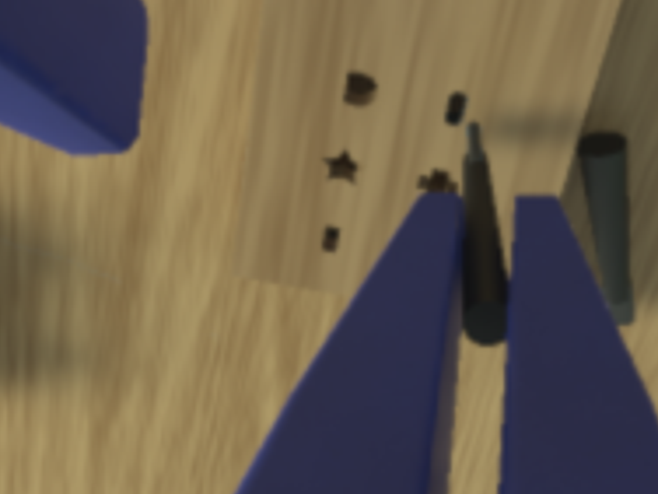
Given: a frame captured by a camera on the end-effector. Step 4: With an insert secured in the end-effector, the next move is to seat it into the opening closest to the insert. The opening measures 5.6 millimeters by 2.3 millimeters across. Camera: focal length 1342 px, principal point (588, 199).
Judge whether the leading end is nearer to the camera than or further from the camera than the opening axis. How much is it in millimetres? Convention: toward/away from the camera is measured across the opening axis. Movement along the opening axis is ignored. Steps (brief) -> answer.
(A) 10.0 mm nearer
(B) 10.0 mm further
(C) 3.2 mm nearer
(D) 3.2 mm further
Leading end at (473, 135), opening at (456, 109)
Gap along the axis ≈ 1.5 mm
Pushed straight in, it lands at (474, 129)
Its miss has a component of 18.5 px further from the camera
Scale that way ≈ 5.77 px/mm
Offset = 18.5 / 5.77 = 3.2 mm
Answer: D
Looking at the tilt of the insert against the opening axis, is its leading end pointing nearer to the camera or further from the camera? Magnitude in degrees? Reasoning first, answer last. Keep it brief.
If it were straight, the insert would be seen about 37° from end-on
It's seen about 38° from end-on
Its back end leans 38 - 37 = 1° further from the camera, so its leading end points nearer to the camera
Answer: 1° nearer
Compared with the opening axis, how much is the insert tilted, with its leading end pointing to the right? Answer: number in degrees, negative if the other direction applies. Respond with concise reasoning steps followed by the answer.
Leading end at (473, 135)
30 mm back along its center line: (485, 284)
If it were straight, that would be at (459, 282)
The difference has a component of 25.7 px to the right
At about 8.17 px/mm, that's 25.7 / 8.17 = 3.1 mm
Its back end leans asin(3.1 / 30) = 6° that way, so its leading end points to the left
Answer: -6
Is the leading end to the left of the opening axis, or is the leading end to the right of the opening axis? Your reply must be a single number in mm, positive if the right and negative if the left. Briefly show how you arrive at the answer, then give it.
Leading end at (473, 135), opening at (456, 109)
Gap along the axis ≈ 1.5 mm
Pushed straight in, it lands at (474, 129)
Its miss has a component of 20.0 px to the right
Scale that way ≈ 7.19 px/mm
Offset = 20.0 / 7.19 = 2.8 mm
Answer: 2.8
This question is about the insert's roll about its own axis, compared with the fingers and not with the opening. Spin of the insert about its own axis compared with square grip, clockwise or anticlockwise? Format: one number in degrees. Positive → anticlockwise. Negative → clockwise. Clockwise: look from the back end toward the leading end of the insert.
0
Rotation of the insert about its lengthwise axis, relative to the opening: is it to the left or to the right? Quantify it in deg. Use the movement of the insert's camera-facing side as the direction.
13° left
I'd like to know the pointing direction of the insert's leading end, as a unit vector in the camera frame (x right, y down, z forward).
[-0.11, -0.64, 0.76]
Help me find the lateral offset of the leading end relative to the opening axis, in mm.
4.2
